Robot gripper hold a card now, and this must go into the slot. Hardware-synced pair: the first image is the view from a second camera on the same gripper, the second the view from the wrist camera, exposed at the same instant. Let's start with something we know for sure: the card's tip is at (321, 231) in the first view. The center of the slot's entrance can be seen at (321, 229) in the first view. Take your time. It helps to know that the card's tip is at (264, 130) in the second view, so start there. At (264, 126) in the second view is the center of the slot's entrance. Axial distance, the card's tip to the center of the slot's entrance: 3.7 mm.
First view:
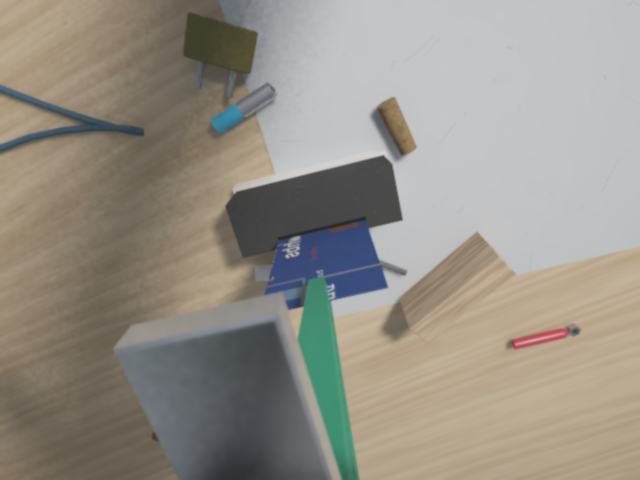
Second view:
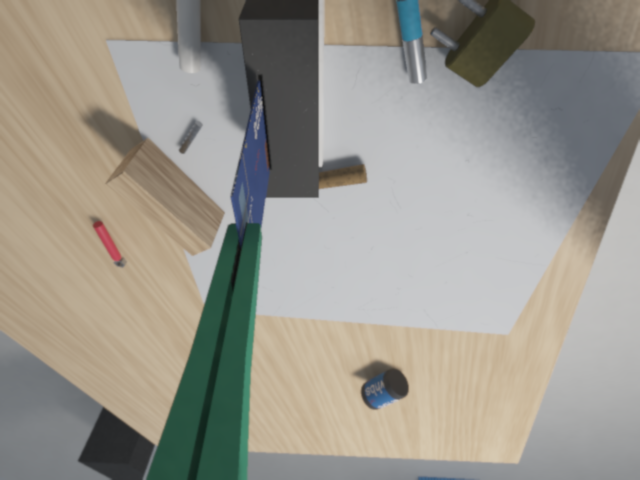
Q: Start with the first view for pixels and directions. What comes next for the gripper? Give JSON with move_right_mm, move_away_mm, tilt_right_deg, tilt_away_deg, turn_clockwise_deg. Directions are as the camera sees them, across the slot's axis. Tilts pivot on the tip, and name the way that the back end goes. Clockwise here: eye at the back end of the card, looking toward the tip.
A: {"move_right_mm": -0.4, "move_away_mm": -0.1, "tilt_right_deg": 0, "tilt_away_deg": 0, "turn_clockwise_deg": 0}
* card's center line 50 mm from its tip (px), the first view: (322, 265)
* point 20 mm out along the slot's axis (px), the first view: (321, 241)
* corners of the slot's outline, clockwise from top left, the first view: (278, 238), (364, 217), (364, 220), (279, 240)
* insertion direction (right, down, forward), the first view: [0.00, -0.35, 0.94]
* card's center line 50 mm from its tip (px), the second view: (253, 191)
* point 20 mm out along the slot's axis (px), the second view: (261, 147)
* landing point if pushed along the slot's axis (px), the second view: (264, 126)
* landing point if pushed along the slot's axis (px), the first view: (321, 229)
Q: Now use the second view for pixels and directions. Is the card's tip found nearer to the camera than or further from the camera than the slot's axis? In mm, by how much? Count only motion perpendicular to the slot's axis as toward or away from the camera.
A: 0 mm
